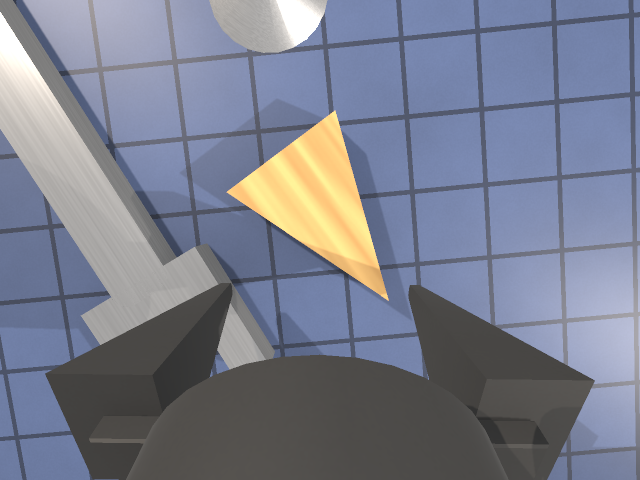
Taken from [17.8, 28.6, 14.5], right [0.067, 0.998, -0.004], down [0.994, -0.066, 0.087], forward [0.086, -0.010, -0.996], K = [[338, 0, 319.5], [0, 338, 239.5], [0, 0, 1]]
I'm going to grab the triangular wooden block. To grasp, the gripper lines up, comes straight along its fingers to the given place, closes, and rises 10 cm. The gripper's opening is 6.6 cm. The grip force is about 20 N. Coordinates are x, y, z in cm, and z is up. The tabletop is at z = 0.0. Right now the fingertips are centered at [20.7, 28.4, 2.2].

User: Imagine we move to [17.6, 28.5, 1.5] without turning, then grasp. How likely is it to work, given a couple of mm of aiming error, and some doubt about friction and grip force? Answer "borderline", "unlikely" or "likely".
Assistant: borderline
